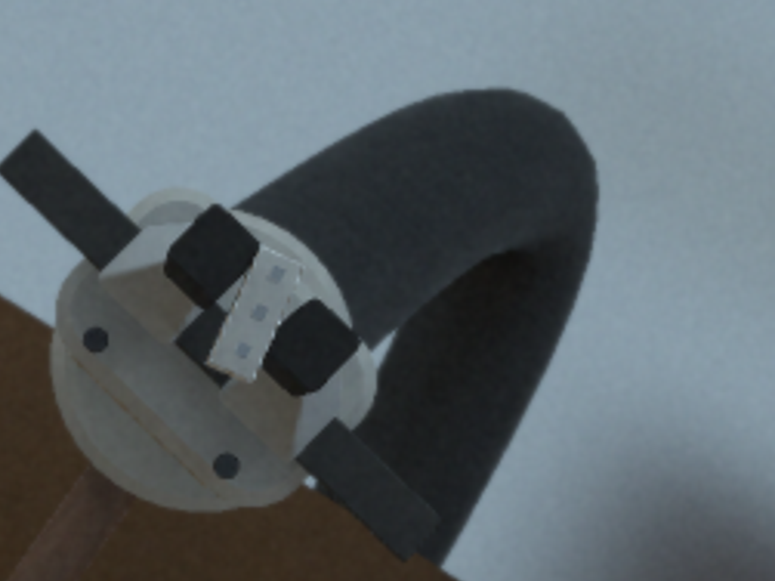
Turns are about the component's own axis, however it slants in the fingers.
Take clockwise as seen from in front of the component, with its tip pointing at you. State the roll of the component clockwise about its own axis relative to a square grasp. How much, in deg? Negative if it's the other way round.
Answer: -20
